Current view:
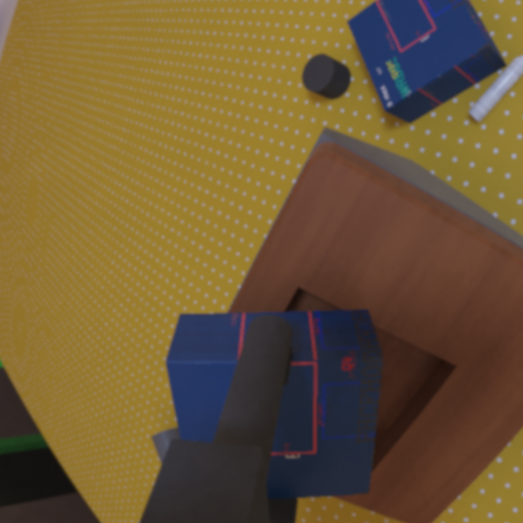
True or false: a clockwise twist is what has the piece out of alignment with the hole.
False
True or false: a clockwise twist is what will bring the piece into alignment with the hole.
True
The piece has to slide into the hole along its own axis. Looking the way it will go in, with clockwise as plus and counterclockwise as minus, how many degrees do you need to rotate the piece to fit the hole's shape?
+28°
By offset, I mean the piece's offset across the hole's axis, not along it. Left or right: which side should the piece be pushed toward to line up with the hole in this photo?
right
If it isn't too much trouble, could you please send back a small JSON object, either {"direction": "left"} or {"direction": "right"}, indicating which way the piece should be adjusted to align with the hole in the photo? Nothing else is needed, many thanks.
{"direction": "right"}
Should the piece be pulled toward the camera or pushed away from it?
pushed
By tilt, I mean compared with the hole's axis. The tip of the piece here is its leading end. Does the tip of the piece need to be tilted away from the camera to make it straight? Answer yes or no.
yes
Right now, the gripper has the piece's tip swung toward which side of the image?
Left
